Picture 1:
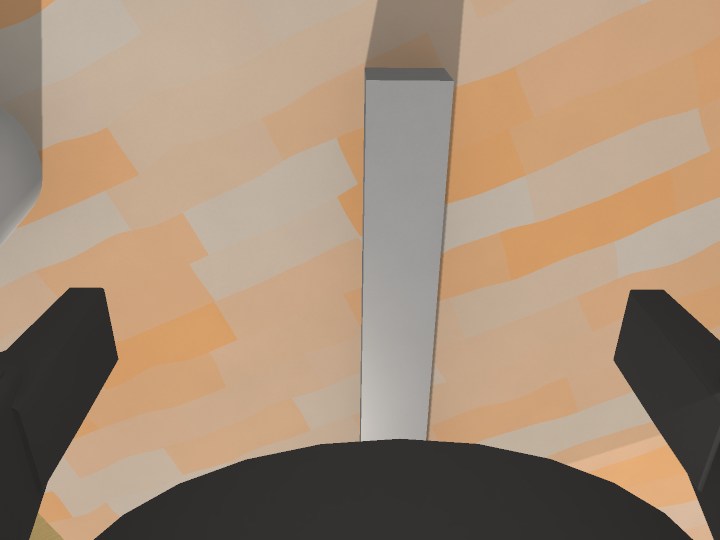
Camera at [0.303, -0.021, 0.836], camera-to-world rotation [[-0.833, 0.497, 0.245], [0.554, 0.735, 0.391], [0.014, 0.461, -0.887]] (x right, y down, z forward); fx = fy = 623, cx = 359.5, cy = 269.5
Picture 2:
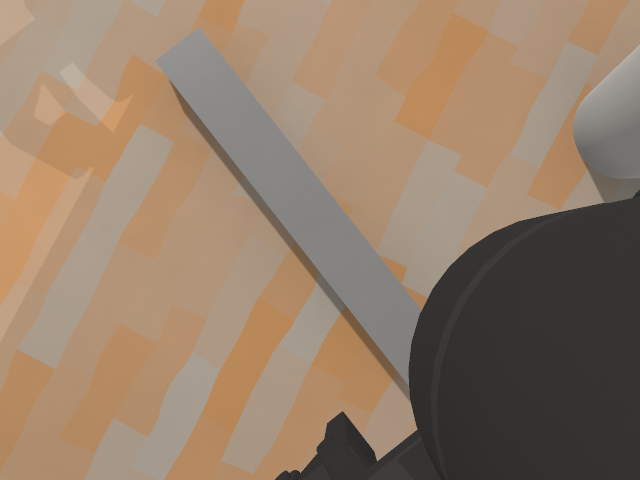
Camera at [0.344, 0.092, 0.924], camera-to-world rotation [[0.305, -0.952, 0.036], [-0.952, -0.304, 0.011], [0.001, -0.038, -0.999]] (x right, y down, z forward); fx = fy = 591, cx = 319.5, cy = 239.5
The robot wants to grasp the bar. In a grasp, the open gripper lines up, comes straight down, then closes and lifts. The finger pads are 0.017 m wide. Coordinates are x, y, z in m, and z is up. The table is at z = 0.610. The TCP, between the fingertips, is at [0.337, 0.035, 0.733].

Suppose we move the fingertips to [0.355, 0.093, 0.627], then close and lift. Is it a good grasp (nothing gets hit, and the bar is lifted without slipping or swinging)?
Yes

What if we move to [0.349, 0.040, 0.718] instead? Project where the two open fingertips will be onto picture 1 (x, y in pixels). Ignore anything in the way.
[108, 330] and [554, 331]

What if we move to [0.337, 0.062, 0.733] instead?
[200, 413] and [669, 413]

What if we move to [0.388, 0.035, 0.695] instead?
[18, 340] and [391, 341]

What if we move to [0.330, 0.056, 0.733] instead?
[208, 378] and [692, 378]

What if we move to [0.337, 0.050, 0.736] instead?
[157, 384] and [654, 384]

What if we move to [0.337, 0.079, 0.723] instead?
[256, 434] and [677, 433]

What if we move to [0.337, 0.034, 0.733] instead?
[104, 318] and [617, 319]
